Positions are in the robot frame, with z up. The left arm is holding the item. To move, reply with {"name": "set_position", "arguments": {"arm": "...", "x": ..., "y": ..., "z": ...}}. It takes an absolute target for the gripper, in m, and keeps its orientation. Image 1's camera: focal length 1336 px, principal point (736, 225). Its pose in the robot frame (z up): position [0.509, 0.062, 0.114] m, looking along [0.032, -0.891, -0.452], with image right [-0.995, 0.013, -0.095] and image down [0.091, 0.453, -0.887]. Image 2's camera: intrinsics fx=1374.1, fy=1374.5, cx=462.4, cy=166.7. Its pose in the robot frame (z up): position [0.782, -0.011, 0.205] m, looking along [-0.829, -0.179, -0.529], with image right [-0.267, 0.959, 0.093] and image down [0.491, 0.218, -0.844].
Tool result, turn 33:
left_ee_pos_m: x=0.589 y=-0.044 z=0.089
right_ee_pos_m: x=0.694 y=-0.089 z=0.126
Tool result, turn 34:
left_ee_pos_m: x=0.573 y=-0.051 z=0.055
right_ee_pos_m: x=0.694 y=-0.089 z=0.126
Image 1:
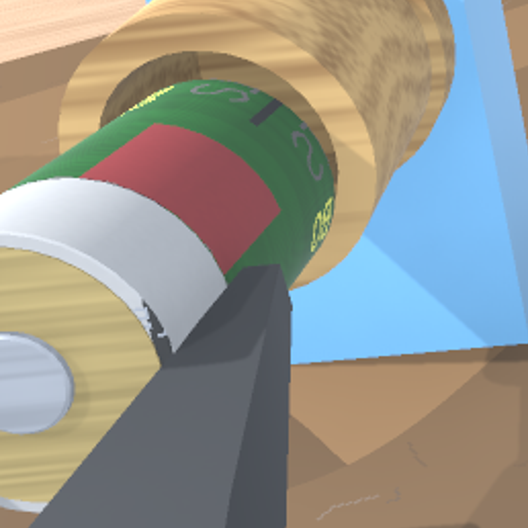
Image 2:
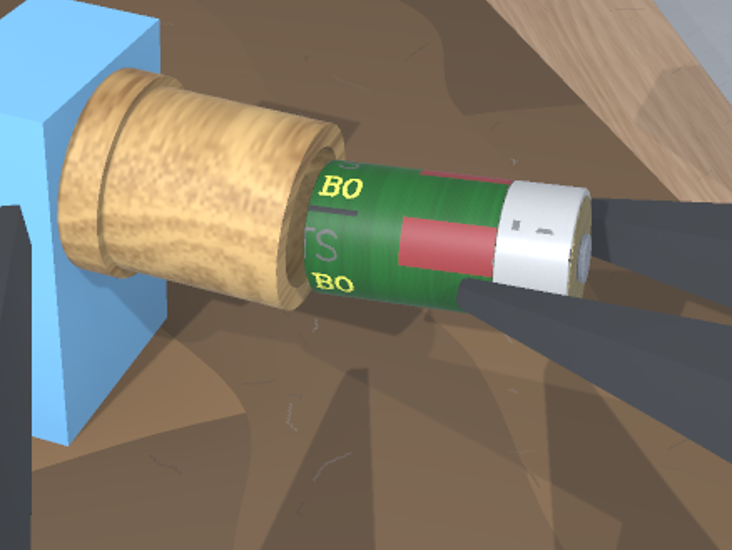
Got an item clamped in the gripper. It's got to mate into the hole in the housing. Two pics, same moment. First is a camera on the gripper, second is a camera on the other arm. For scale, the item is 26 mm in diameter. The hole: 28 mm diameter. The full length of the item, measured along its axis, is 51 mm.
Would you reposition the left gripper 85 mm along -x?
{"name": "set_position", "arguments": {"arm": "left", "x": 0.488, "y": -0.051, "z": 0.055}}
